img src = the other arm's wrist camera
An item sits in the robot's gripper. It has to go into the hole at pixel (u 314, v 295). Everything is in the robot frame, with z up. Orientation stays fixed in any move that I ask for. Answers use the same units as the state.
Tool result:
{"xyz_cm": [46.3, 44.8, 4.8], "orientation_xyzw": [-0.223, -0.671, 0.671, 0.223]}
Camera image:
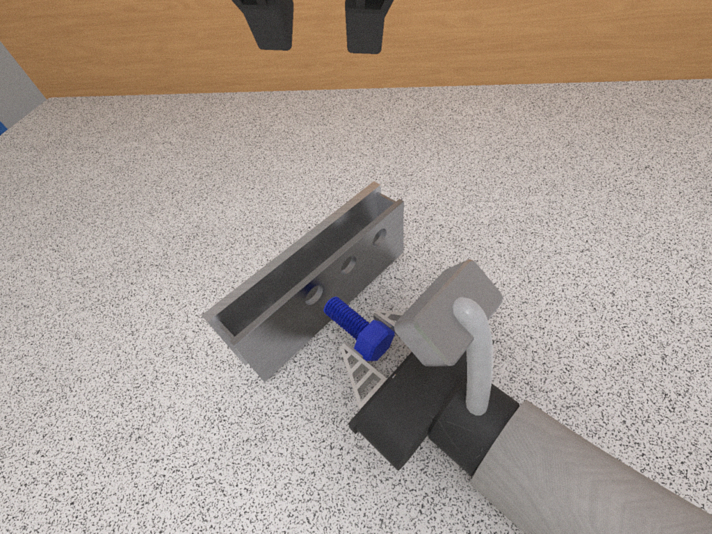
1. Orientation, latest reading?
[-0.223, -0.671, 0.671, 0.223]
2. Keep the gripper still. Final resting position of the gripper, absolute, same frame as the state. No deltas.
[46.3, 44.8, 4.8]
